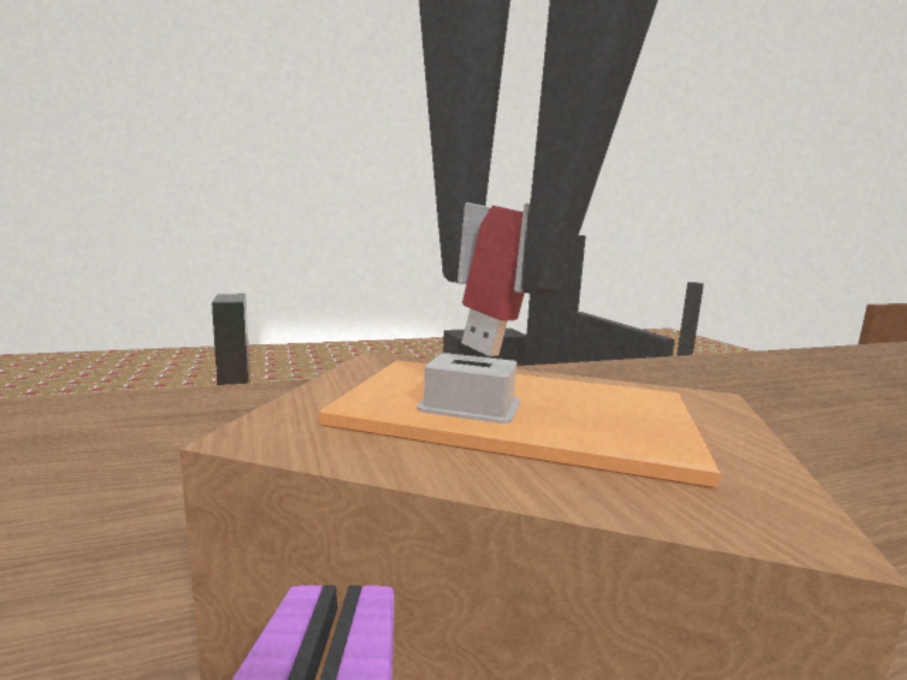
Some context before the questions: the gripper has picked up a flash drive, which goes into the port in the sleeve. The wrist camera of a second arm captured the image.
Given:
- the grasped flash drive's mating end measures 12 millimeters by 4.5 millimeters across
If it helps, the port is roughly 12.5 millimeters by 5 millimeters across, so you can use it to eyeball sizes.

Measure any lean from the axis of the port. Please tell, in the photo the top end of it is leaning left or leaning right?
right
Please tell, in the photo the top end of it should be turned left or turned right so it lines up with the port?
left
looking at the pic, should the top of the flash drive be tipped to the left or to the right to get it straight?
left
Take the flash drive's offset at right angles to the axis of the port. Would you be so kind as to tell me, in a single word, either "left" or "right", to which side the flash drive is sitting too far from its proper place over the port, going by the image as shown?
right
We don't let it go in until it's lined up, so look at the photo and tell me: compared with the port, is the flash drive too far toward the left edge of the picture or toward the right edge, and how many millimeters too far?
Toward the right edge, 2.1 mm
